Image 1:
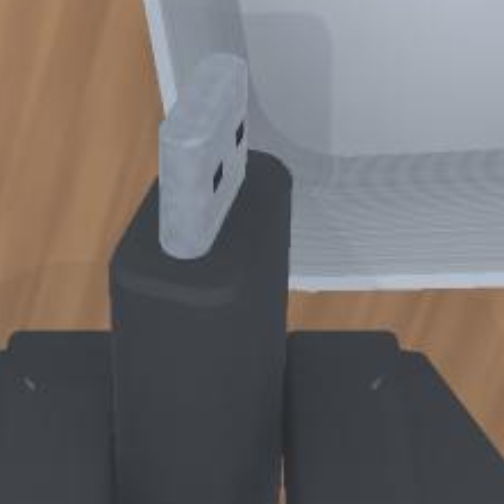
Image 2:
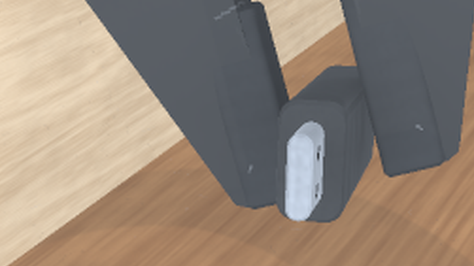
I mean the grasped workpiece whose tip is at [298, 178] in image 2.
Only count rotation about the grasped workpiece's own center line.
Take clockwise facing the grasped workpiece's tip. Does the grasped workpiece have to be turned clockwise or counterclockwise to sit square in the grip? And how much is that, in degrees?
Counterclockwise, 18°

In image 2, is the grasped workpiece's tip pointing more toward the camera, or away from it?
Toward
